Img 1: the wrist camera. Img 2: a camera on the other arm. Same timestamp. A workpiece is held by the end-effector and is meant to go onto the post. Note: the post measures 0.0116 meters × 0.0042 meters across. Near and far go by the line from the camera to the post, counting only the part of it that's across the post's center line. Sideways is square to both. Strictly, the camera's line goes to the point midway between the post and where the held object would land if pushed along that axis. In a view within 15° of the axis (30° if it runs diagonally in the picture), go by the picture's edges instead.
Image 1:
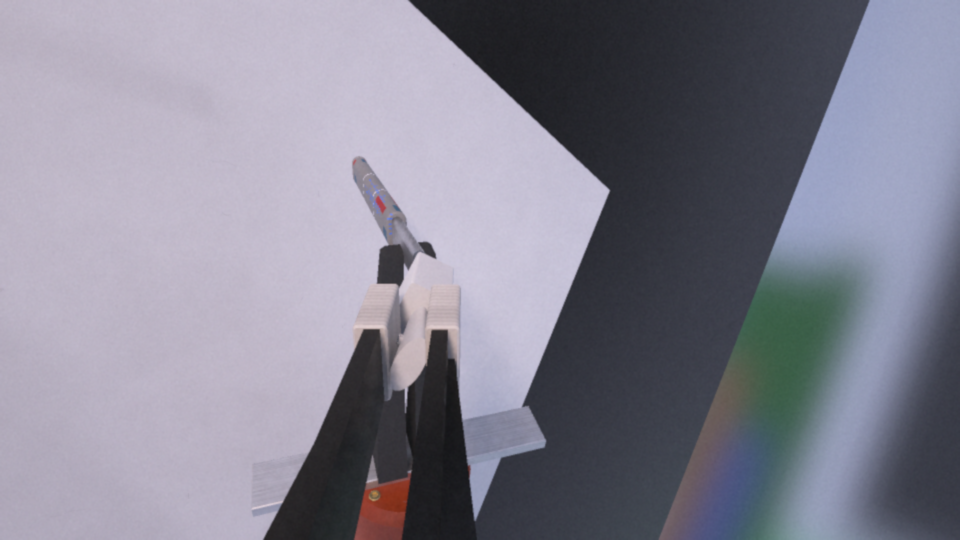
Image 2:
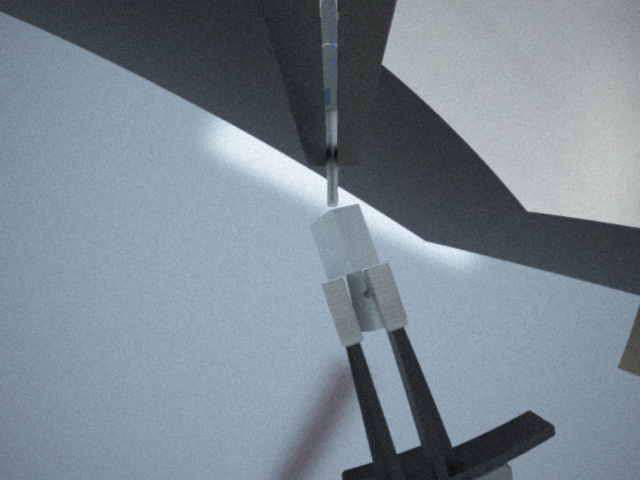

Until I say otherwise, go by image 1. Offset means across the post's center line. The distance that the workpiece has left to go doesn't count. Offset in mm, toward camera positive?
-3.4 mm
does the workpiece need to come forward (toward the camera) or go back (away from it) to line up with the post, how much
forward, 3.4 mm
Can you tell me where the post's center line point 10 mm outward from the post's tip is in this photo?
(427, 280)
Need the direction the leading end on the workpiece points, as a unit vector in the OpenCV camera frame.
[-0.02, -0.40, 0.92]
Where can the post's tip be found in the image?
(419, 267)
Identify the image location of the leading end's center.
(423, 285)
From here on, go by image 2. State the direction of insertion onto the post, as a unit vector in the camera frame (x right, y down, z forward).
[-0.01, -0.99, 0.11]
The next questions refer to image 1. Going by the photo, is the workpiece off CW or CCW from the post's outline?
It's off 27° CW.
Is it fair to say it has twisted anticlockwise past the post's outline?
No
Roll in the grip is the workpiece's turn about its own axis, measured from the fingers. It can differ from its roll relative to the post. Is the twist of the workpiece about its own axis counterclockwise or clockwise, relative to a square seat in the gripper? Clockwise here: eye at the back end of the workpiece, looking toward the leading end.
clockwise
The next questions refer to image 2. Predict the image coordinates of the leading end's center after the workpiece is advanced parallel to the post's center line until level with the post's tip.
(333, 201)
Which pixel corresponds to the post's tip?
(332, 204)
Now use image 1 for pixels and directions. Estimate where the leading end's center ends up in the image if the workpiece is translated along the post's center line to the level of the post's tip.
(419, 279)
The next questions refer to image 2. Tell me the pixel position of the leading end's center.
(333, 214)
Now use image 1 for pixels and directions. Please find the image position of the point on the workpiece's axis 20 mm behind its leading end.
(417, 316)
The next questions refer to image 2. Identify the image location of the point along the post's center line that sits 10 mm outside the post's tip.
(333, 230)
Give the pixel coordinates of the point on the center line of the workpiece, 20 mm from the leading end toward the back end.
(351, 266)
